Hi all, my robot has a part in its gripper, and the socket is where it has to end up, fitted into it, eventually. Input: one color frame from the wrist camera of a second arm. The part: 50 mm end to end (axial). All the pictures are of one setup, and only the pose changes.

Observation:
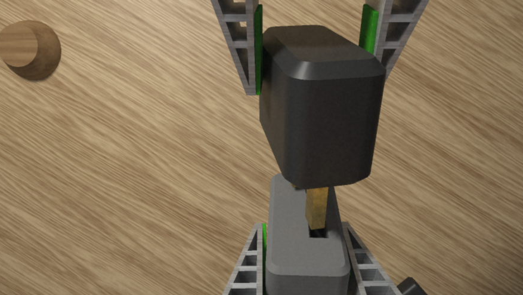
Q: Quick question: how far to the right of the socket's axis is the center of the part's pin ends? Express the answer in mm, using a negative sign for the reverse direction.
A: -4
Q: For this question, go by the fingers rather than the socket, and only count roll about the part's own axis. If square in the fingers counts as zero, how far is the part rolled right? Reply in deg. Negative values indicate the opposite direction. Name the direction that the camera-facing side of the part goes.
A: 13
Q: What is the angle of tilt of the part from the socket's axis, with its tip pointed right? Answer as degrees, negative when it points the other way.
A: 0
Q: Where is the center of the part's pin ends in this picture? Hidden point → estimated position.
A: (304, 201)
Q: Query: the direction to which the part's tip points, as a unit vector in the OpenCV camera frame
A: [0.01, 0.87, 0.50]

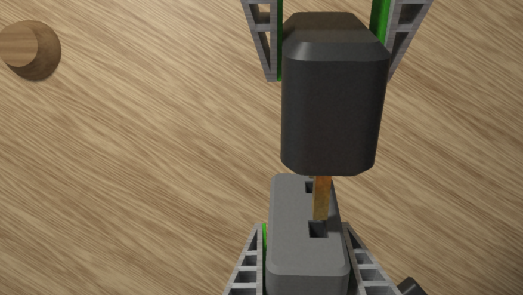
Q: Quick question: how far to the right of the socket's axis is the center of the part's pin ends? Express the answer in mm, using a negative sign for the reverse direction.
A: 0
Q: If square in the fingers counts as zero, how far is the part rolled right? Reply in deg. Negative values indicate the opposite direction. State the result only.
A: 0
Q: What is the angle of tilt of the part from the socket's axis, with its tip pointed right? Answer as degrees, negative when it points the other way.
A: 0
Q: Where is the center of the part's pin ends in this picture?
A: (316, 192)
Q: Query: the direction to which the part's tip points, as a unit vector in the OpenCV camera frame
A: [0.01, 0.87, 0.50]

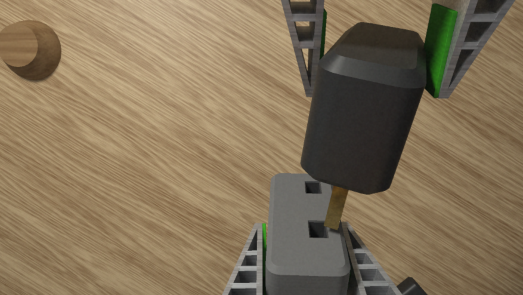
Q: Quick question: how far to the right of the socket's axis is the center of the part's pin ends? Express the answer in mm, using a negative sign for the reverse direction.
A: 7
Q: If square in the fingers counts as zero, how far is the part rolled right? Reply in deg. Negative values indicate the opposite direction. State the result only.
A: -18
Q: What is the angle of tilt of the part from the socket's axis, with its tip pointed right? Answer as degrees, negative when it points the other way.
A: -7
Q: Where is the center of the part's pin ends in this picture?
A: (339, 201)
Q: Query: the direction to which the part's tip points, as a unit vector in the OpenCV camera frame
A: [-0.10, 0.84, 0.53]

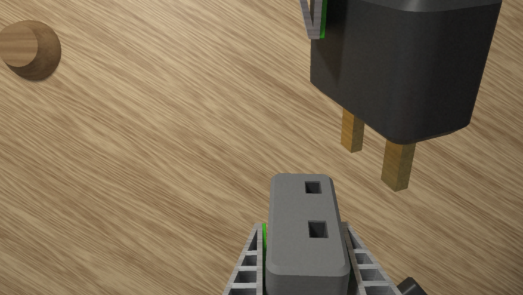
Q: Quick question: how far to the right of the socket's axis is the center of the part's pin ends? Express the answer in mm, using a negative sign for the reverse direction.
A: 15
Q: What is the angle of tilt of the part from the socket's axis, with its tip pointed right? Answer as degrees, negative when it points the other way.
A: 2
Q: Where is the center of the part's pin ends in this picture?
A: (370, 165)
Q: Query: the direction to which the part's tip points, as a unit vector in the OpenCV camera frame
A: [0.05, 0.85, 0.53]

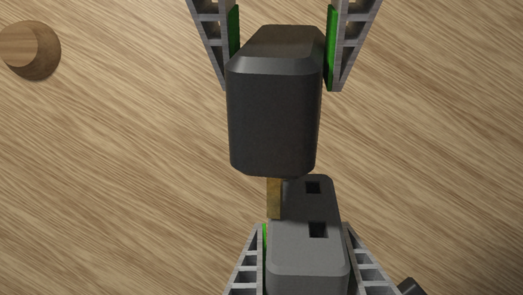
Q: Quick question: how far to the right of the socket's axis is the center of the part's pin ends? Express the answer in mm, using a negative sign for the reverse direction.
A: -12
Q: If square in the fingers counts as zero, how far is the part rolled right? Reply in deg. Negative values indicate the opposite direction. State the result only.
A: -7
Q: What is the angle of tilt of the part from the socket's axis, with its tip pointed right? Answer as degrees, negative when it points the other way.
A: 0
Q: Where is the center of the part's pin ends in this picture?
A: (279, 193)
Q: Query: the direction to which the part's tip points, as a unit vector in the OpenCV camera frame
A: [0.01, 0.87, 0.50]

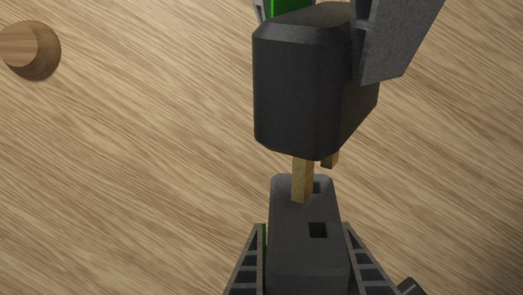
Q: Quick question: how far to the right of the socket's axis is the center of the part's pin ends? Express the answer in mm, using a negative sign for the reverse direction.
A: 0
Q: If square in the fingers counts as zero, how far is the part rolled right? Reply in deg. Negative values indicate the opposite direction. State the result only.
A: 29
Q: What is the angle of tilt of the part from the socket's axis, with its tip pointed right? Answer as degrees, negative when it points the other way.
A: 0
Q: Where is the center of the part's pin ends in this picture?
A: (316, 180)
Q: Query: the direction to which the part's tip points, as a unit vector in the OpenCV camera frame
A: [0.01, 0.87, 0.50]

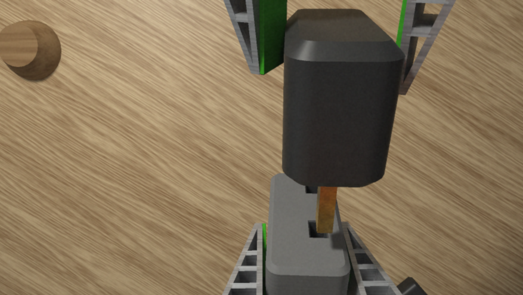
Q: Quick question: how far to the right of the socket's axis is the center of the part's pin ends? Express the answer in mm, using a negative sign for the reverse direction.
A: 2
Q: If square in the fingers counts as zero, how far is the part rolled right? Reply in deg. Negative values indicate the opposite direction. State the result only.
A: 23
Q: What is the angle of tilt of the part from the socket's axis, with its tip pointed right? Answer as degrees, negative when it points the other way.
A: 0
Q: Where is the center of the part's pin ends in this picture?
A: (320, 202)
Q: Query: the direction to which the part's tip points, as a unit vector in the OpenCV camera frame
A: [0.01, 0.87, 0.50]
